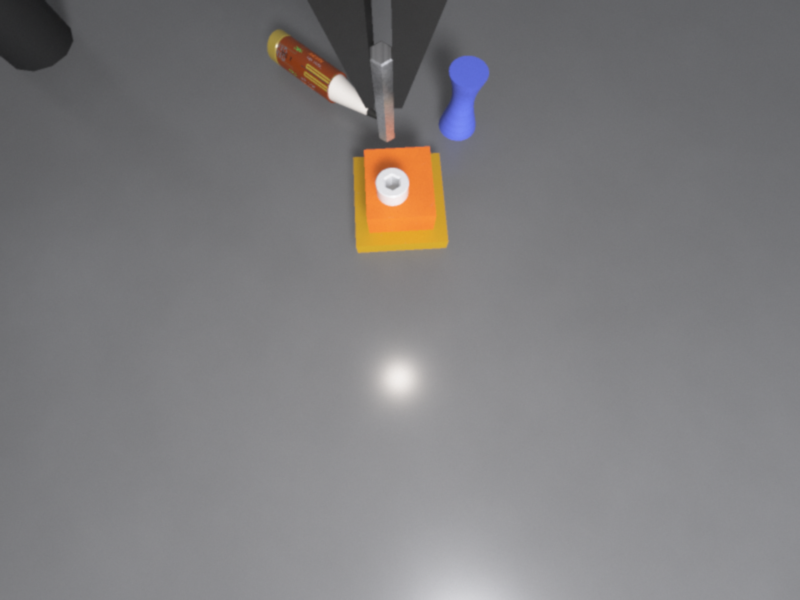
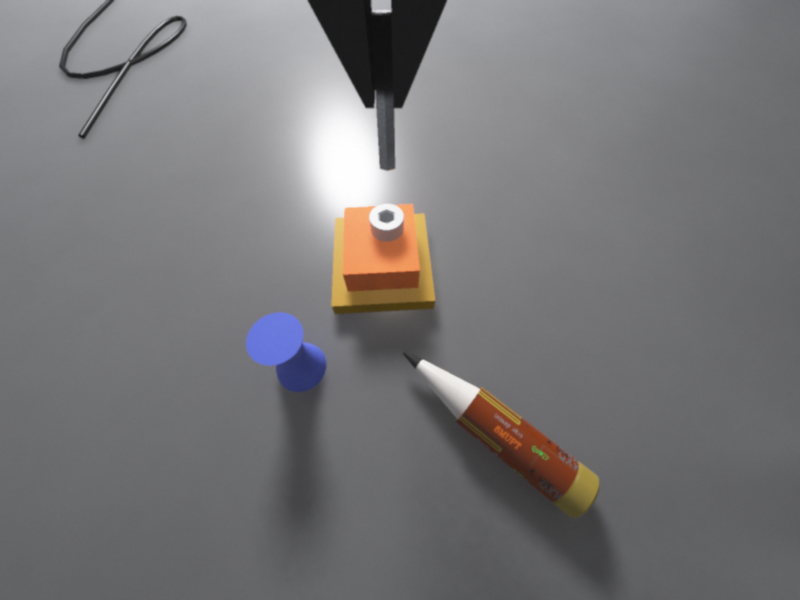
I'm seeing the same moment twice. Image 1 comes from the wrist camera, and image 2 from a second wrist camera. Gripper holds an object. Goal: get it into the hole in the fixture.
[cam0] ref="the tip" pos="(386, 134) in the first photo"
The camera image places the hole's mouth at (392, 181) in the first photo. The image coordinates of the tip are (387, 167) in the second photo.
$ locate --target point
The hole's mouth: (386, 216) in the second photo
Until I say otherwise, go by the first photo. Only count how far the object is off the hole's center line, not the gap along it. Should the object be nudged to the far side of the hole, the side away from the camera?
No
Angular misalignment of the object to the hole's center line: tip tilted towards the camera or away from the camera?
Away
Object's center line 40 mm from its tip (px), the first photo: (382, 67)
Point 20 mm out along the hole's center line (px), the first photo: (391, 155)
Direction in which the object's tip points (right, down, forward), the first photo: [-0.01, -0.03, 1.00]
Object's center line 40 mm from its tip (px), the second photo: (382, 36)
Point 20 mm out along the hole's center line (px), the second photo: (384, 183)
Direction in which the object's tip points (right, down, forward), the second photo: [0.01, 0.68, 0.73]
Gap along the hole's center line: 29.8 mm
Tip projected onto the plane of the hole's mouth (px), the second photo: (389, 220)
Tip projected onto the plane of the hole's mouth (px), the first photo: (389, 177)
